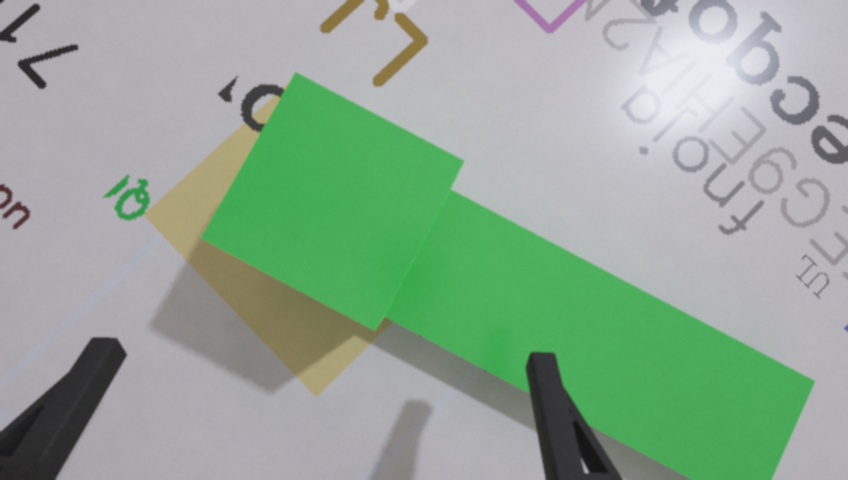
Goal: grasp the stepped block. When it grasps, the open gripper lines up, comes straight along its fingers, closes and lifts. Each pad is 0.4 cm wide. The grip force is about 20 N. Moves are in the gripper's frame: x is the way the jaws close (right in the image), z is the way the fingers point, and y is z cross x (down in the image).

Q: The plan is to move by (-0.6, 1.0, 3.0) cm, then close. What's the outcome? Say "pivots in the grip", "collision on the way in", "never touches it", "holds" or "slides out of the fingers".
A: collision on the way in

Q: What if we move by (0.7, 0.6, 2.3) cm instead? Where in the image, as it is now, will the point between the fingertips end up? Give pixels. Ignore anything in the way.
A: (365, 300)
